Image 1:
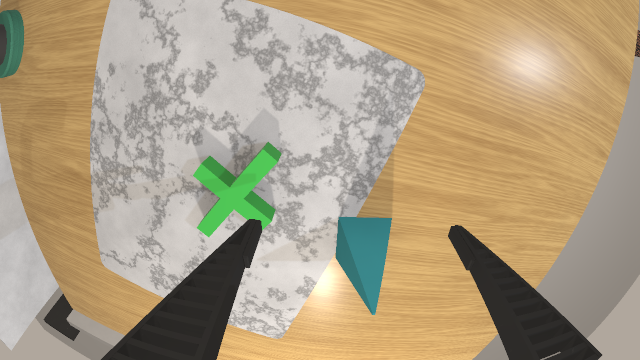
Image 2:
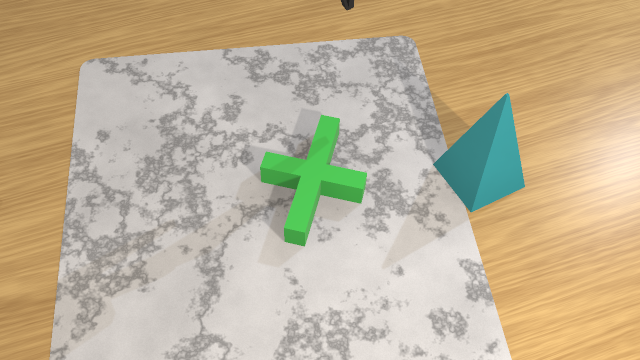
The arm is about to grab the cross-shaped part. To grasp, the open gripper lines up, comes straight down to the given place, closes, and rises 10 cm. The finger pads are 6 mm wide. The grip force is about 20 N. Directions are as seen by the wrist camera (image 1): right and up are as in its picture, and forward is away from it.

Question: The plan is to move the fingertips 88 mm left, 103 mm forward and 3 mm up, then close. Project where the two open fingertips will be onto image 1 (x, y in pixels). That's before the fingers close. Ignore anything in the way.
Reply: (187, 199) and (279, 204)

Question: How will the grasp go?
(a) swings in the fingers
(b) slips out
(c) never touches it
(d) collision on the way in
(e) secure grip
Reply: c
